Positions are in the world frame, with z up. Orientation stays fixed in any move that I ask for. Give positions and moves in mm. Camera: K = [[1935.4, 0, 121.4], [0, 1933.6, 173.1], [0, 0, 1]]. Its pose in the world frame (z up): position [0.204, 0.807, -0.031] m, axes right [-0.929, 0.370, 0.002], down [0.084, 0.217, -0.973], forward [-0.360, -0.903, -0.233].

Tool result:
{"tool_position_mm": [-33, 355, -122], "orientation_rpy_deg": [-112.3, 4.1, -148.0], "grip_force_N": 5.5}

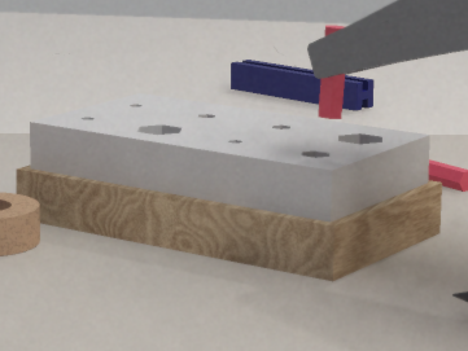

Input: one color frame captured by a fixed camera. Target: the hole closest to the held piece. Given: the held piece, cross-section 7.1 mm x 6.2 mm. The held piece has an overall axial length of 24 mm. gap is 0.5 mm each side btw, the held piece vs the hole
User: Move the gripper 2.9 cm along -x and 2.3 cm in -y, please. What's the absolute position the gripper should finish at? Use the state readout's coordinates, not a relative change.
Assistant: [-62, 332, -122]
